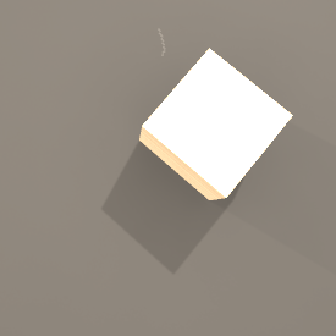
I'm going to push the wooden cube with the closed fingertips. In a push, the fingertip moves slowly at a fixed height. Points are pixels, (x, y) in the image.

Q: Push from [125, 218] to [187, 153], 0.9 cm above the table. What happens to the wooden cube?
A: It slides along with almost no turn.
